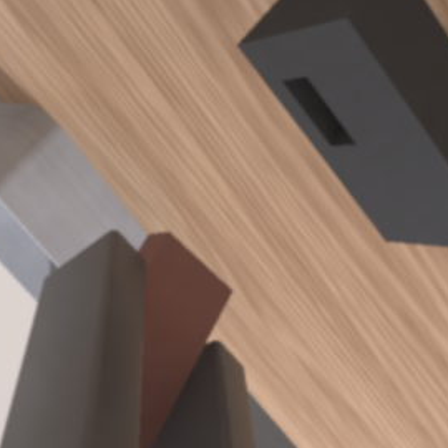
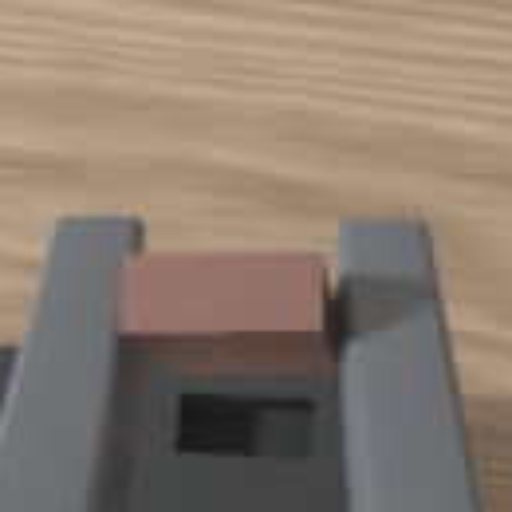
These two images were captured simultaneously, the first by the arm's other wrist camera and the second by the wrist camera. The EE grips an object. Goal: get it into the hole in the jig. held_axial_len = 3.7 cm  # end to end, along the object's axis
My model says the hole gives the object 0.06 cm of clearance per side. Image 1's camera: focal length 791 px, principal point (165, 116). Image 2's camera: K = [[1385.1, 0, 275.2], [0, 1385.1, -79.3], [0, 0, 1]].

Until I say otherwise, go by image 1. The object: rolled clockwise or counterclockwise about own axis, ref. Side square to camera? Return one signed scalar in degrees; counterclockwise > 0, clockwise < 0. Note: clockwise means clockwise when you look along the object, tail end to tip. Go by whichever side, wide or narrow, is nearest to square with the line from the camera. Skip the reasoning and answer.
-29

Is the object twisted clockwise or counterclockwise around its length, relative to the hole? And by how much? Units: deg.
counterclockwise, 2 deg

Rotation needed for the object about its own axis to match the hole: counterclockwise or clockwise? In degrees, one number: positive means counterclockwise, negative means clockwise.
-2

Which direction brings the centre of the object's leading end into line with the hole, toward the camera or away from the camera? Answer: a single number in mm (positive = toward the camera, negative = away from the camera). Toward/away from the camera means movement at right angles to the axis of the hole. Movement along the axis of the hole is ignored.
-0.8

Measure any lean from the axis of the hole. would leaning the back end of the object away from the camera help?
yes
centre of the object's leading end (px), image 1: (190, 262)
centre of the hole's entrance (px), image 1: (318, 112)
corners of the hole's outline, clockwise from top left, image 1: (281, 80), (306, 76), (356, 144), (330, 146)
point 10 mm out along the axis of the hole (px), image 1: (294, 144)
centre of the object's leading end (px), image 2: (257, 342)
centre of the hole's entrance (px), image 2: (246, 425)
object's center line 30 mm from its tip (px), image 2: (229, 303)
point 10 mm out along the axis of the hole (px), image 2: (245, 409)
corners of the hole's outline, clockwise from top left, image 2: (179, 392), (315, 399), (314, 459), (175, 452)
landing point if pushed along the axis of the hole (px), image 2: (257, 426)
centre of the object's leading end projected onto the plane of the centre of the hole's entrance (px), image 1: (314, 106)

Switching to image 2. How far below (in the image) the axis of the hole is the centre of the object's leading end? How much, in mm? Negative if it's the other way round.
0.1
